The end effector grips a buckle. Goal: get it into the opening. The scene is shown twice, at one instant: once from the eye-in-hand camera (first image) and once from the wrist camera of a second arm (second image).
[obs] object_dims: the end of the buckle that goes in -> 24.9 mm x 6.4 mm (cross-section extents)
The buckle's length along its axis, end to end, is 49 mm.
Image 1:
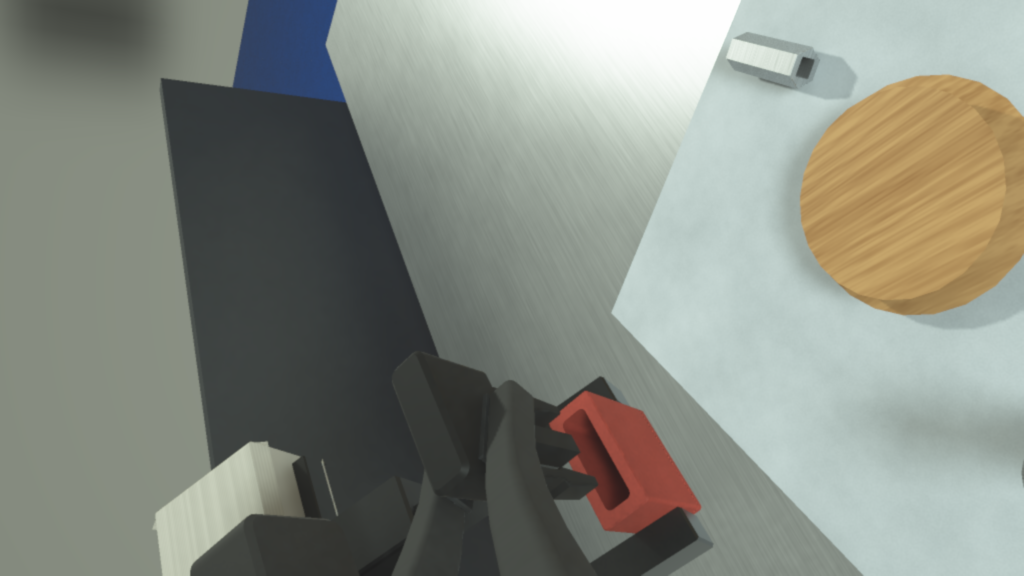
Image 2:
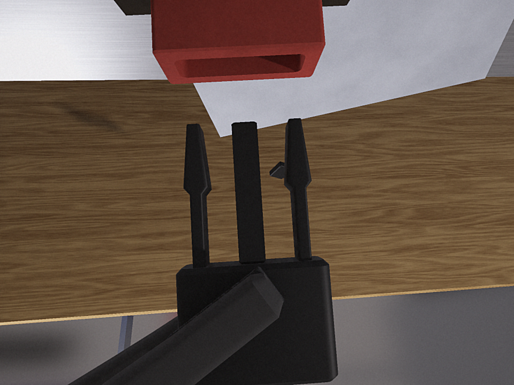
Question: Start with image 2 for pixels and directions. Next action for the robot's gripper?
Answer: It's lined up and straight, so push it straight in.
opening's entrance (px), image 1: [594, 457]
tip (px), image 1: [567, 451]
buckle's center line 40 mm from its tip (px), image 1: [456, 426]
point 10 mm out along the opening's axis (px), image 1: [573, 453]
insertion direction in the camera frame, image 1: [0.59, 0.29, 0.75]
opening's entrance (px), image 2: [240, 66]
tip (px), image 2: [244, 125]
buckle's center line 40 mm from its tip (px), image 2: [256, 327]
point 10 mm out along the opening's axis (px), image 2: [243, 113]
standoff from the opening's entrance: 13 mm
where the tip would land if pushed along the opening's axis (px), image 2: [240, 66]
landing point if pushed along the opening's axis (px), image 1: [594, 457]
